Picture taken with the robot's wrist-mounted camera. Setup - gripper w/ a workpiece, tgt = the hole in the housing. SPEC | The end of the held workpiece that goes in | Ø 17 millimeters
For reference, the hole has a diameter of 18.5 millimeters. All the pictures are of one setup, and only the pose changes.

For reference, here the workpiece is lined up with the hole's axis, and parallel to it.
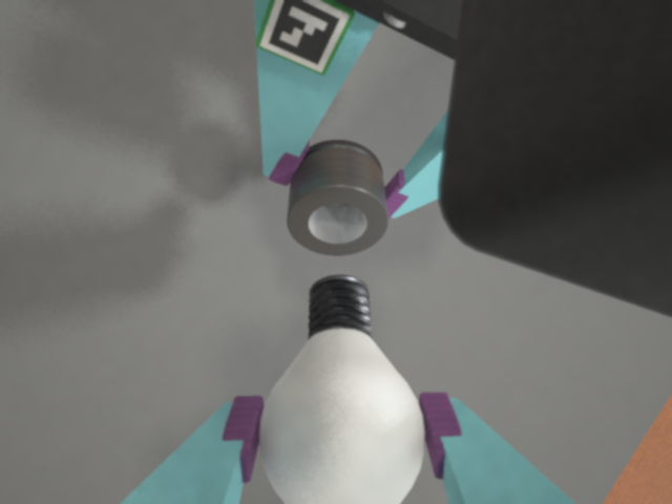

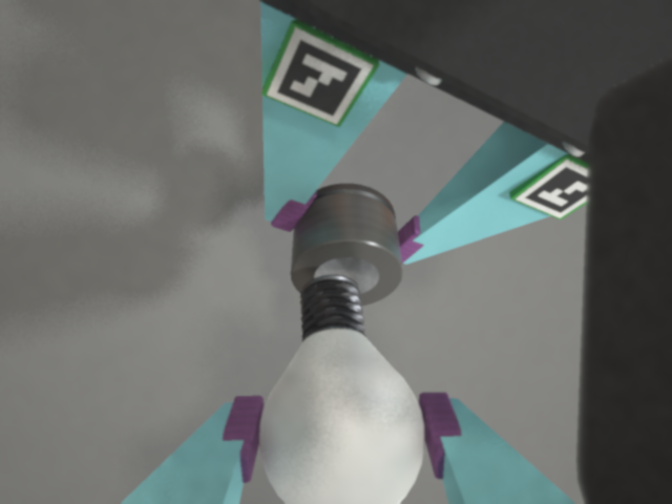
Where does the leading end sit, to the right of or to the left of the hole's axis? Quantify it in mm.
Left, 4.8 mm
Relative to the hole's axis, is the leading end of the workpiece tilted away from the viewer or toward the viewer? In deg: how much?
0 deg
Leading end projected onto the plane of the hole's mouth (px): (330, 277)

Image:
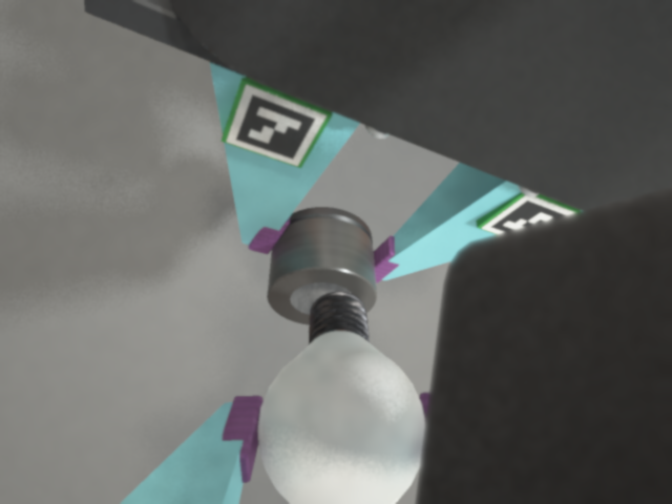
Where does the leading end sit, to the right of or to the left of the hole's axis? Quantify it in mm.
Right, 4.7 mm
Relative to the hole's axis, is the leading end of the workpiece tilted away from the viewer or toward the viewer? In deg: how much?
Away, 19 deg
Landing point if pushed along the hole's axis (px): (338, 304)

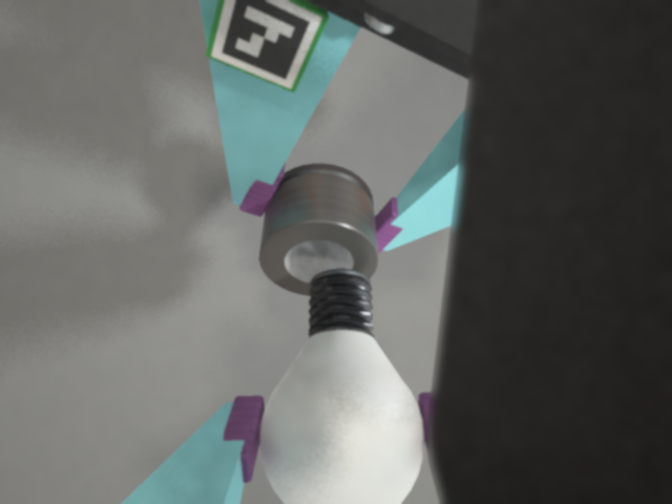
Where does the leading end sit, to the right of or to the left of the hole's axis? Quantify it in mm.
Right, 5.7 mm
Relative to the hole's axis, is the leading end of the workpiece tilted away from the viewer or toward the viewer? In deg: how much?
Toward, 9 deg
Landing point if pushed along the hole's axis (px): (340, 271)

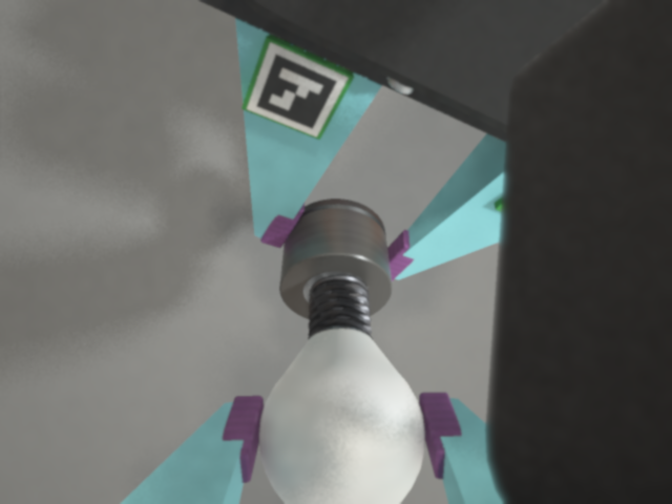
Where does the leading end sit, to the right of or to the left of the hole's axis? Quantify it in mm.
Right, 0.9 mm
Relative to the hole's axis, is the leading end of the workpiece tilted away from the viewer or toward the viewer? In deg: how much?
Toward, 3 deg
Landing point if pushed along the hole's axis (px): (339, 287)

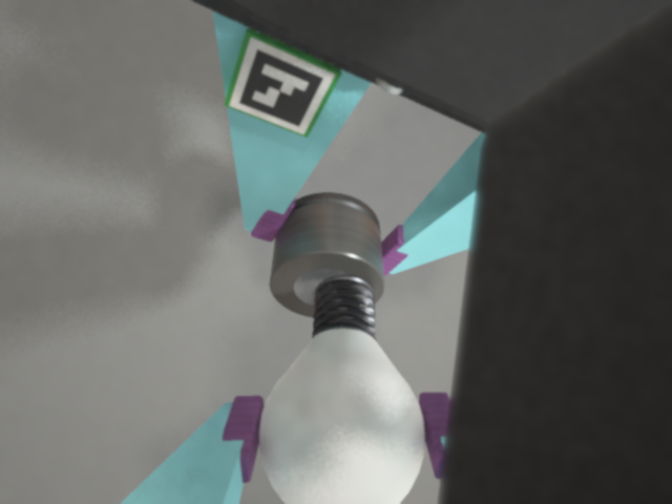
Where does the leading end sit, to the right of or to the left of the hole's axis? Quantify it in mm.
Right, 4.9 mm
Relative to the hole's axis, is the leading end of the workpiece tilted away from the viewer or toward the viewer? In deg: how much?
0 deg
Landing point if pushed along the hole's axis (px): (344, 290)

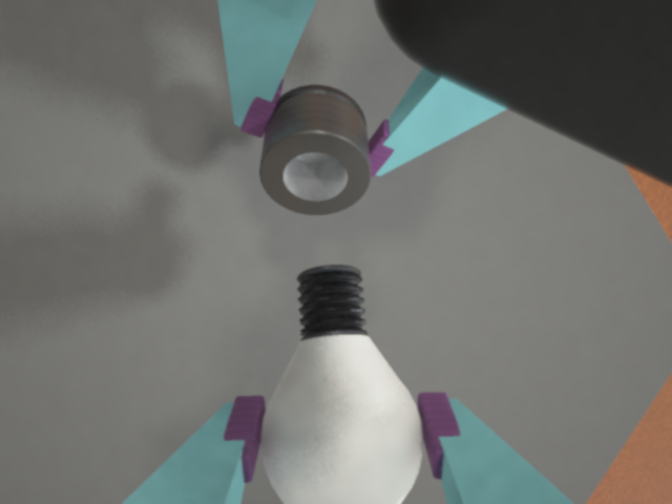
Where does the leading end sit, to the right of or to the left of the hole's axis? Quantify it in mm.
Right, 3.9 mm
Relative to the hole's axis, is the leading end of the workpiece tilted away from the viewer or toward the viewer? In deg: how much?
Toward, 19 deg
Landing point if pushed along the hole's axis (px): (328, 191)

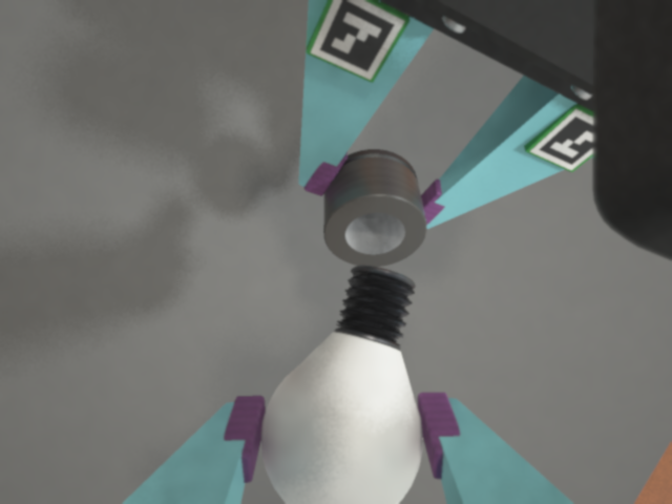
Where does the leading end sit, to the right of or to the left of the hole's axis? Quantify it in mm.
Right, 1.2 mm
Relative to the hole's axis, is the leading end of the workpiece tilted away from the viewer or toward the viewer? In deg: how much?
Toward, 25 deg
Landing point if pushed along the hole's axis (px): (376, 204)
